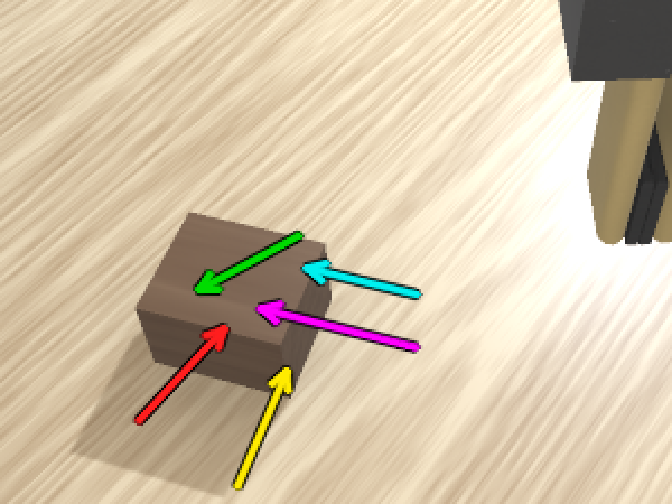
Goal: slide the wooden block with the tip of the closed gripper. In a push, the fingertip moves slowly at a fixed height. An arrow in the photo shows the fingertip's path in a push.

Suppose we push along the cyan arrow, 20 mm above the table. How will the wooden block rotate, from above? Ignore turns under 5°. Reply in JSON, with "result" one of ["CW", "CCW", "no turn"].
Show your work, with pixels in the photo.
The push goes from (417, 294) to (306, 268).
In the photo, it goes mostly left.
The center of mass is at (238, 303). Projected to the push's height, it's at (237, 297).
The push's line passes above the center of mass.
Pushing left, above the center of mass, turns it counterclockwise.
Answer: {"result": "CCW"}
